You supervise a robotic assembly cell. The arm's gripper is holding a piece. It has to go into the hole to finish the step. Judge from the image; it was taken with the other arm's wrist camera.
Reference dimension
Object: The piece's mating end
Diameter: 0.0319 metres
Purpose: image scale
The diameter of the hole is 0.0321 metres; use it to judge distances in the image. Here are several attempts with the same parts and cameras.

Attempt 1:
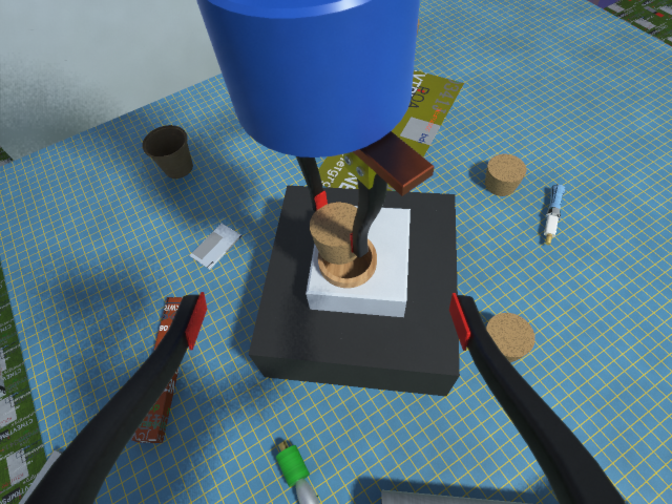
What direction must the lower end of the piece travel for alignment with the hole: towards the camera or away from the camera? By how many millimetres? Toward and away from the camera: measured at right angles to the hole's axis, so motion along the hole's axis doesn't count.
towards, 5.4 mm
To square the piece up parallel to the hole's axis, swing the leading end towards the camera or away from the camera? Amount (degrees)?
away, 3°
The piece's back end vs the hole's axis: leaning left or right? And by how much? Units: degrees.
0°
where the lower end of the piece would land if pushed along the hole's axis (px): (340, 250)

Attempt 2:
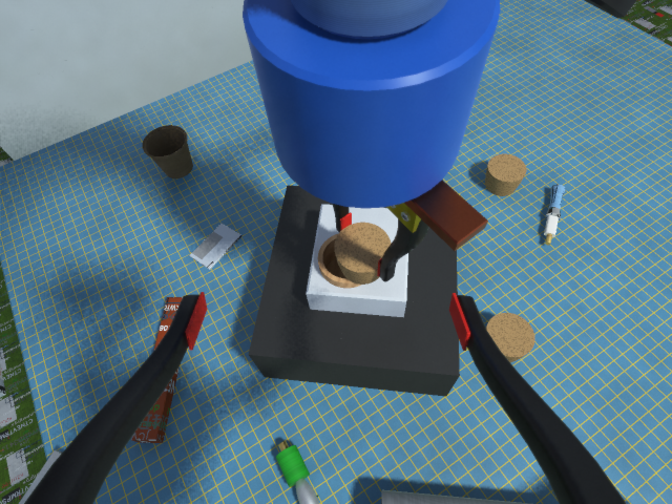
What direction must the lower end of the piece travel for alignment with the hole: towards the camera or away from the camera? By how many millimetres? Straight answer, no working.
away, 6.8 mm
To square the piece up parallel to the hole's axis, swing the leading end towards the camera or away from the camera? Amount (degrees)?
towards, 4°
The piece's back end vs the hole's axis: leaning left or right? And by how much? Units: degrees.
right, 1°
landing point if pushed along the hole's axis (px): (362, 265)

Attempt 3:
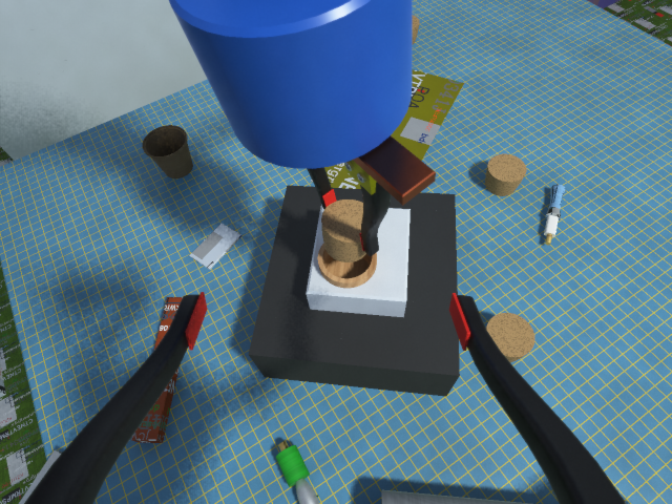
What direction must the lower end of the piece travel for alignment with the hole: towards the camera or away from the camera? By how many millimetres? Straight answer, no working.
towards, 3.6 mm
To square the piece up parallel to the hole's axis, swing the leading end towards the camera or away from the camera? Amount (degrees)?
away, 5°
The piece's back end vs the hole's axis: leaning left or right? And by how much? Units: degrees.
right, 8°
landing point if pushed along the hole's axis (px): (347, 251)

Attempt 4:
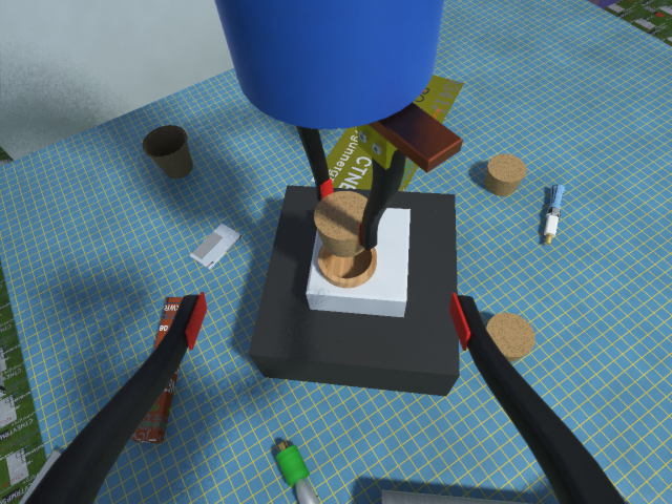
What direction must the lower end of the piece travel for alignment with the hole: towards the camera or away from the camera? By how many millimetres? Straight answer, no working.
0.0 mm
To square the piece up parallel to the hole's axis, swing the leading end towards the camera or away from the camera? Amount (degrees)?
0°
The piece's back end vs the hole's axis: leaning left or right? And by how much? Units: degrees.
0°
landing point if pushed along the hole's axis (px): (347, 256)

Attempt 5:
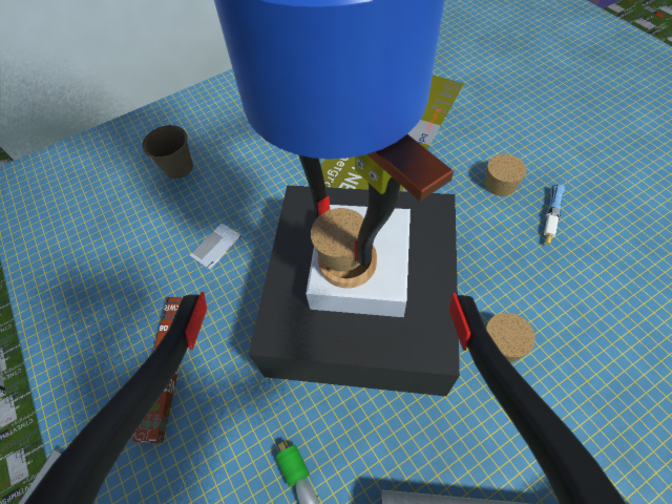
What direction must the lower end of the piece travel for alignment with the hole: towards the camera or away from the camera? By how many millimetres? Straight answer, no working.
away, 1.8 mm
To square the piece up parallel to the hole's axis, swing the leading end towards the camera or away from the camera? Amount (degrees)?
towards, 1°
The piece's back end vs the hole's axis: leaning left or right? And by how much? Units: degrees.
left, 3°
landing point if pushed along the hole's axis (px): (343, 259)

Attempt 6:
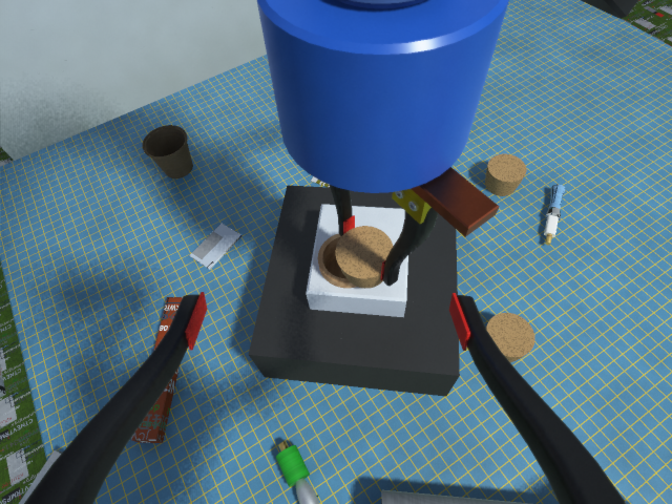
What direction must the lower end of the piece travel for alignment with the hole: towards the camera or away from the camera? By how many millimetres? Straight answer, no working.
away, 10.6 mm
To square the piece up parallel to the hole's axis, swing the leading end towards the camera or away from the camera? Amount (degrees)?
towards, 6°
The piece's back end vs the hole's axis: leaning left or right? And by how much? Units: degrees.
left, 3°
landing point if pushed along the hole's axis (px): (366, 270)

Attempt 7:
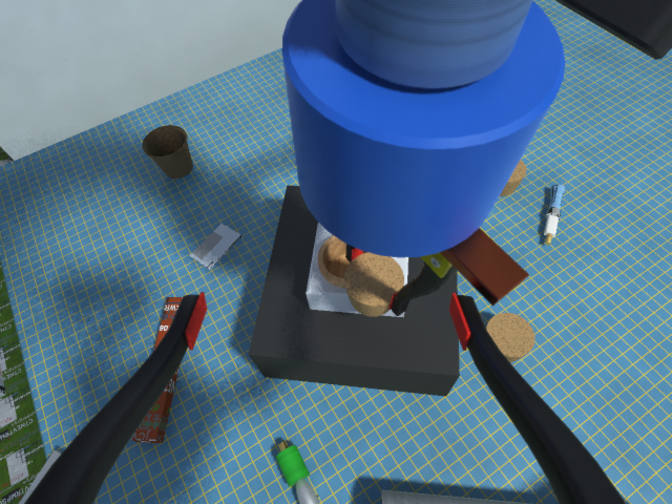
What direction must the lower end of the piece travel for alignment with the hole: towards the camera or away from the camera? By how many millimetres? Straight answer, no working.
away, 28.4 mm
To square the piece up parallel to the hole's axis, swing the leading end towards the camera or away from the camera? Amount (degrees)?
towards, 2°
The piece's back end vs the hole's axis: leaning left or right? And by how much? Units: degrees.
right, 2°
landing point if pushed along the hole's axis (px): (372, 295)

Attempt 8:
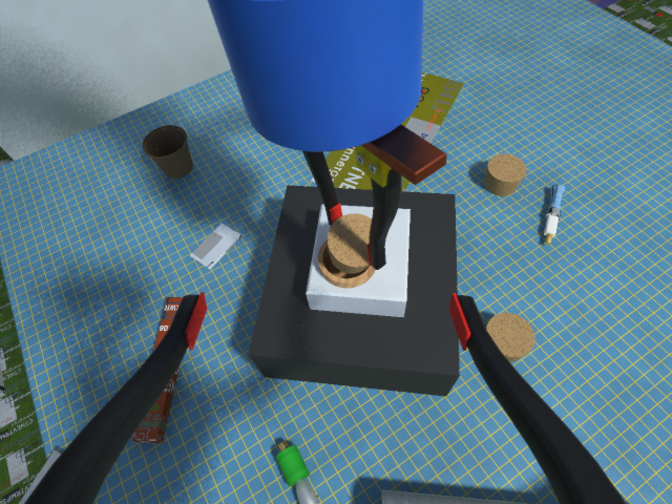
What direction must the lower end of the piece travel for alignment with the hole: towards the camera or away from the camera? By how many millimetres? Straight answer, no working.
towards, 0.6 mm
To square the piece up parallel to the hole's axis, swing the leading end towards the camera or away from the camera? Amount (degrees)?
towards, 13°
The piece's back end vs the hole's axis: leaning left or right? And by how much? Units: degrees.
right, 8°
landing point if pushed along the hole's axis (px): (351, 255)
